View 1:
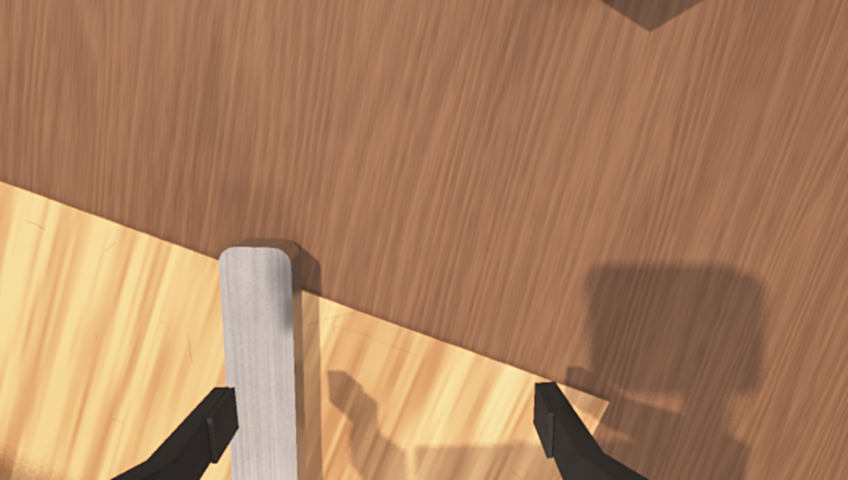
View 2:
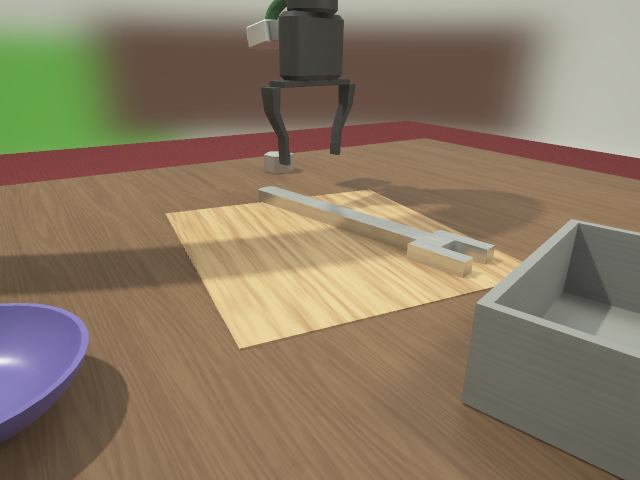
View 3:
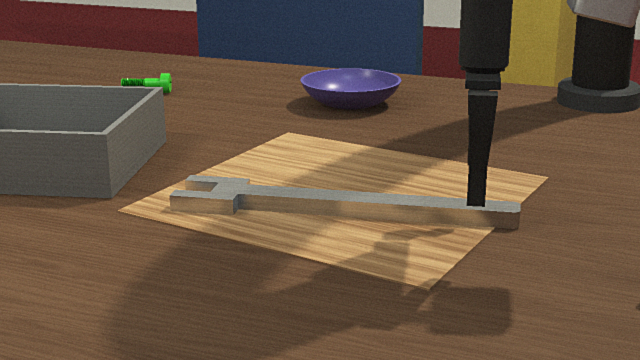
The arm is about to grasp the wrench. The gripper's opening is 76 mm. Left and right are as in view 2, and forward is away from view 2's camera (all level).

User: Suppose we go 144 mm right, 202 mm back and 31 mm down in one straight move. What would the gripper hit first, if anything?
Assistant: Nothing
